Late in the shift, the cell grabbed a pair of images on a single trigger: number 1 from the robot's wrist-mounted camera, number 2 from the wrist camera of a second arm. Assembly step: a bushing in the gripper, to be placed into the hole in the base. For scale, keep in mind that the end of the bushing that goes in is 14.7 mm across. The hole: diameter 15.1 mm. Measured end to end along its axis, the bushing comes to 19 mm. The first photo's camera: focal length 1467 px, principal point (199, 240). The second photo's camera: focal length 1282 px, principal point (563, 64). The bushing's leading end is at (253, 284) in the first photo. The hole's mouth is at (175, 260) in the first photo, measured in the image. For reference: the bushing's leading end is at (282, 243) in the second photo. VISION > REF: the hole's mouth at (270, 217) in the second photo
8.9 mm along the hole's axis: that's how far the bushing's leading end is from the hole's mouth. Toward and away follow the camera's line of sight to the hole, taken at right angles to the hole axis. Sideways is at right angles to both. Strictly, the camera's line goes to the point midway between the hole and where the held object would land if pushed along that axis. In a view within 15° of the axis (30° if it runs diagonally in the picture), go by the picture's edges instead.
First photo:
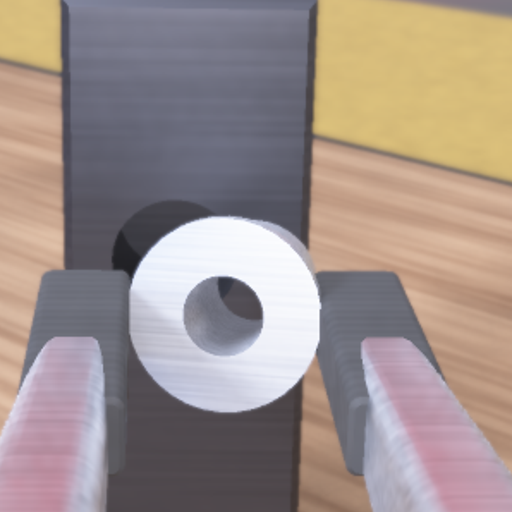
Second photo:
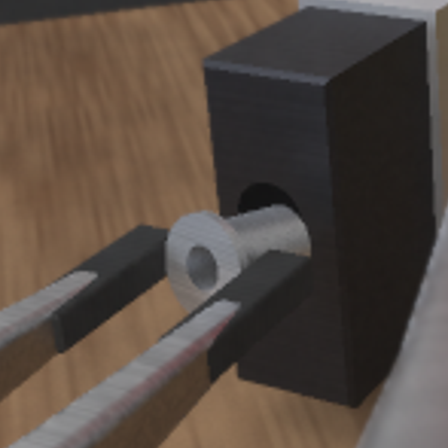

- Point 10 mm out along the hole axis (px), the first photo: (174, 290)
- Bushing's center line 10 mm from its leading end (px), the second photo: (242, 255)
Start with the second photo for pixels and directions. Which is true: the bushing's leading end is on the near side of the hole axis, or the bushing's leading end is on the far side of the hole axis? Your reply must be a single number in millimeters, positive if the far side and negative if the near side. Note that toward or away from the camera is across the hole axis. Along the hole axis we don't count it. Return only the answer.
-7.1
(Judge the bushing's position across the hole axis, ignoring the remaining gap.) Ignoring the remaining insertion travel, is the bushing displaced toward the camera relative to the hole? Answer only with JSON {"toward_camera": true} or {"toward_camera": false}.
{"toward_camera": true}
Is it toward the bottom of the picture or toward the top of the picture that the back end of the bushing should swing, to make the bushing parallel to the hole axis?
Down
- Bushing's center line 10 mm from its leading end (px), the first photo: (238, 299)
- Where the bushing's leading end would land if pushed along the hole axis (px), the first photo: (250, 258)
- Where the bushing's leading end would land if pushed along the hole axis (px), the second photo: (308, 223)
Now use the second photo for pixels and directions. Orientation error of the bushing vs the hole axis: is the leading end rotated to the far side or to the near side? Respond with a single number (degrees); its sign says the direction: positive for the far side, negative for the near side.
-2
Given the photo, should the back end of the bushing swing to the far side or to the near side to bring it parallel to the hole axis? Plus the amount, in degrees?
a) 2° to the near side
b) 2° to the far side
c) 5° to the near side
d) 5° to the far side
a
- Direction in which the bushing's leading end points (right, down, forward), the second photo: [0.55, -0.11, 0.83]
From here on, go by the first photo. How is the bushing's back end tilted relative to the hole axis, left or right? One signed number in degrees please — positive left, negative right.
+11
